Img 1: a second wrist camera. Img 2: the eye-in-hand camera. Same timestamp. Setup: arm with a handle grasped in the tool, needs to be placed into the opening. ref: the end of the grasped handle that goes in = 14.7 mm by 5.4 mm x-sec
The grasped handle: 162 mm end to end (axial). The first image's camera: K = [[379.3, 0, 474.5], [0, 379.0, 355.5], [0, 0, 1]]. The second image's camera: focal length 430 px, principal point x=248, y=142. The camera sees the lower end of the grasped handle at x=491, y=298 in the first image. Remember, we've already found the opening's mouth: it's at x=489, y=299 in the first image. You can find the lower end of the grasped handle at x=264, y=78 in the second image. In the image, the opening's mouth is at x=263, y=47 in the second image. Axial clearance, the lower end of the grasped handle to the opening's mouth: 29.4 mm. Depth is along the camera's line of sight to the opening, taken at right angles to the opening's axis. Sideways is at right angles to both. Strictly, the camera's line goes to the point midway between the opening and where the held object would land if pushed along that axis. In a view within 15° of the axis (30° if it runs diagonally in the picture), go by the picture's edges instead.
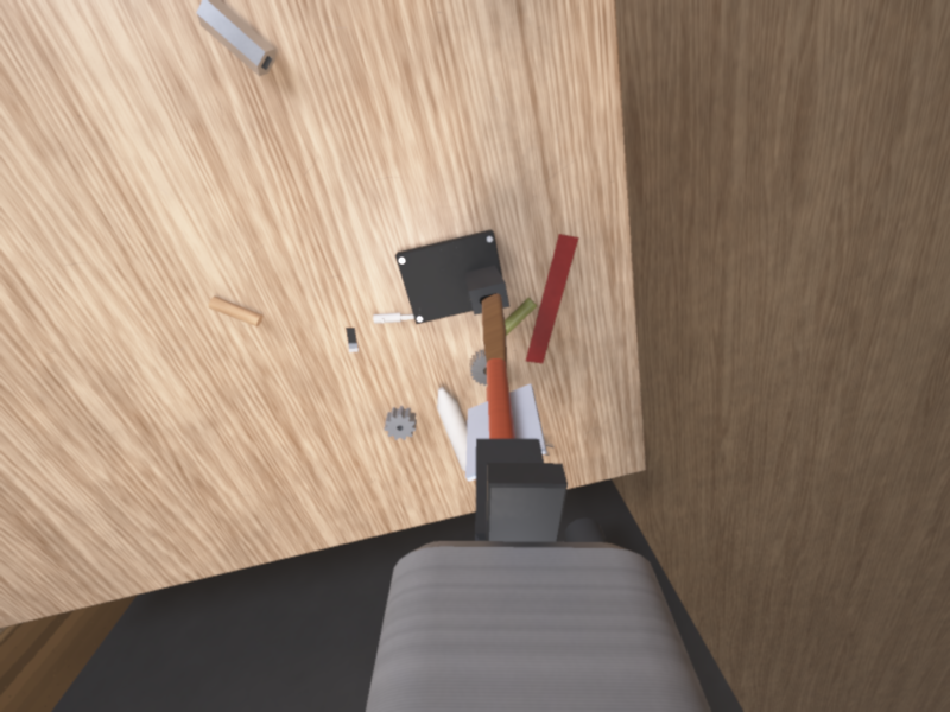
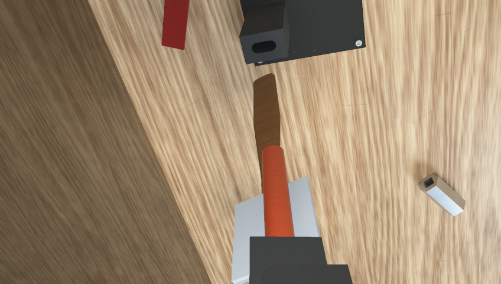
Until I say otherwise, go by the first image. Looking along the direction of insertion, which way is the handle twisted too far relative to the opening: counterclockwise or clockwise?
counterclockwise
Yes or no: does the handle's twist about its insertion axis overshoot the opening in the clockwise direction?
No
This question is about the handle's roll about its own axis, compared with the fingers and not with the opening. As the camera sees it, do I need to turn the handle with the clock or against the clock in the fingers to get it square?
with
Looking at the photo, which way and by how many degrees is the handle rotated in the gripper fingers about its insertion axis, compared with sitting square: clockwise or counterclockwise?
counterclockwise, 27°
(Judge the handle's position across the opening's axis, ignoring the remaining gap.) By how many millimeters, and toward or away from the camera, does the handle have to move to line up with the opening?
9.5 mm away from the camera.
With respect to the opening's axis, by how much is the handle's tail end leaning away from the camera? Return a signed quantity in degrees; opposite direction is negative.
2
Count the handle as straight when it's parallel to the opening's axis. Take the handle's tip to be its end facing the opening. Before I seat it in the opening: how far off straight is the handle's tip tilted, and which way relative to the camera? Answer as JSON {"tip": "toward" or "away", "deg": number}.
{"tip": "toward", "deg": 2}
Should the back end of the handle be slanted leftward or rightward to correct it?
It should be slanted rightward.
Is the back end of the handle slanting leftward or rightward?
It slants leftward.
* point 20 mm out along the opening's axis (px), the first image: x=492, y=306
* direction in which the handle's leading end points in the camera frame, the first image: [0.01, -0.49, 0.87]
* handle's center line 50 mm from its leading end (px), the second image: x=266, y=112
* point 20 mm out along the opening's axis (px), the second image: x=261, y=58
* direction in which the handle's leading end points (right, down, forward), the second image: [0.01, -0.49, 0.87]
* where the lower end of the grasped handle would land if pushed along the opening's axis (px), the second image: x=266, y=60
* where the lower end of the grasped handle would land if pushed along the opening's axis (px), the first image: x=487, y=287
